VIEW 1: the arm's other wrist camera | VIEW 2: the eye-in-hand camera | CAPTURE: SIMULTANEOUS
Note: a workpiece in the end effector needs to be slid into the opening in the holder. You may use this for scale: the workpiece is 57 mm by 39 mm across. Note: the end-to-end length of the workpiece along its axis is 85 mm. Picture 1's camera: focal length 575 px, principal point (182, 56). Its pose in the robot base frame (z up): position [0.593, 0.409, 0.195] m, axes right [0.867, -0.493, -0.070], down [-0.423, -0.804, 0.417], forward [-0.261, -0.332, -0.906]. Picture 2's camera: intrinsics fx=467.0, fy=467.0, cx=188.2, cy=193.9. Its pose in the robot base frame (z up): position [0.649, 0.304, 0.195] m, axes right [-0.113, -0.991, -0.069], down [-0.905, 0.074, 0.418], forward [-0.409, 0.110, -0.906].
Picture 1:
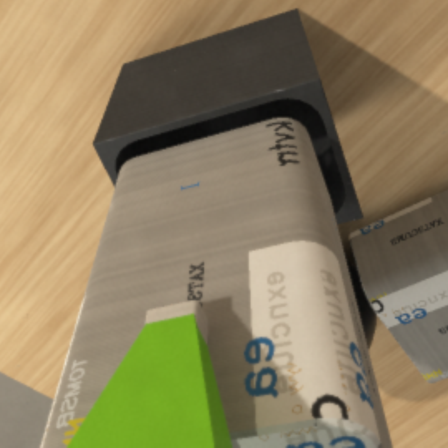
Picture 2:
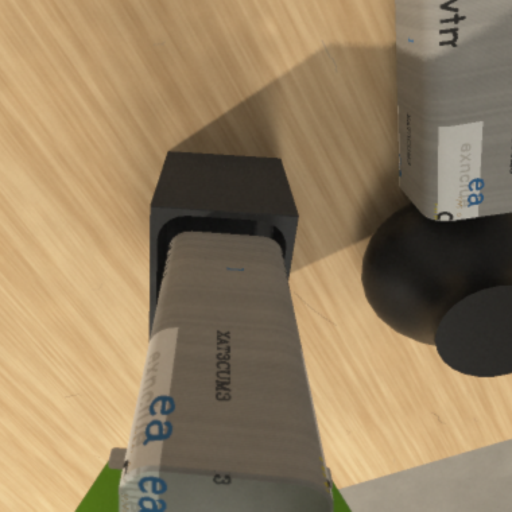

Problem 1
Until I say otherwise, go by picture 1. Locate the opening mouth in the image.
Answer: (229, 182)
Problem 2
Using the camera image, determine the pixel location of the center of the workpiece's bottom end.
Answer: (224, 190)
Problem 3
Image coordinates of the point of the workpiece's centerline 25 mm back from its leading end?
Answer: (224, 251)
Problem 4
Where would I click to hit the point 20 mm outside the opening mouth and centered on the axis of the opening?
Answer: (230, 228)
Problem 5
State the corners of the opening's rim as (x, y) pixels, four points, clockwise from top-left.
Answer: (103, 149), (313, 89), (353, 214), (159, 260)
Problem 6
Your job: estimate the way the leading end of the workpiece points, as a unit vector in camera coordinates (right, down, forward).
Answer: [0.07, -0.42, 0.91]
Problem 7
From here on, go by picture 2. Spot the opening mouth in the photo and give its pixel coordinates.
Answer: (217, 294)
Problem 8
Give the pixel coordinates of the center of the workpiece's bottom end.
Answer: (221, 301)
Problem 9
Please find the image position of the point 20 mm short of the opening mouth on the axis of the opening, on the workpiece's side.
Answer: (216, 331)
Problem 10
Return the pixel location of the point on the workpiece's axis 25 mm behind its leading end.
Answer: (220, 350)
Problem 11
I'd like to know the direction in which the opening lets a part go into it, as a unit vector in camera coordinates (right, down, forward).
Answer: [0.07, -0.42, 0.91]
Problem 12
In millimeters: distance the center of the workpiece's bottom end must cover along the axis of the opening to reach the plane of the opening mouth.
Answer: 1.2 mm
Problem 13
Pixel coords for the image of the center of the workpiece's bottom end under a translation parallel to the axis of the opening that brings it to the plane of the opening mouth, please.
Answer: (221, 299)
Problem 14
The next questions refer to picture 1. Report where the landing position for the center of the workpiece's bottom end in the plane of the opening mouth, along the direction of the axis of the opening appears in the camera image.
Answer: (224, 188)
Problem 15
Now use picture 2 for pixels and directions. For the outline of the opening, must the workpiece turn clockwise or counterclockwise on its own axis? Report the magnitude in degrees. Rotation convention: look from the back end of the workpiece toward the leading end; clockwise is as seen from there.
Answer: 0.0 degrees
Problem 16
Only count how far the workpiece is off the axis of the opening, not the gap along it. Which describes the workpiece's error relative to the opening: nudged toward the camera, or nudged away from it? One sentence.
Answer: It's nudged away from the camera.
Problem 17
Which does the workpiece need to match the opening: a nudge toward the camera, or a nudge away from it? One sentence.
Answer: It needs a nudge toward the camera.
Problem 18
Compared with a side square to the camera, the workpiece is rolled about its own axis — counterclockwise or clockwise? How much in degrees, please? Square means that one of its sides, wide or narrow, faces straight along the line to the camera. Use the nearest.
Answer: 3.4 degrees clockwise
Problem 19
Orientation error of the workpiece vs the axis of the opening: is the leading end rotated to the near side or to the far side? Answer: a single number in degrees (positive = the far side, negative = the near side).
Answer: -0.1
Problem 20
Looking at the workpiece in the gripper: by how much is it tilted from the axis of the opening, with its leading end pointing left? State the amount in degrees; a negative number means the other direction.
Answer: -0.1
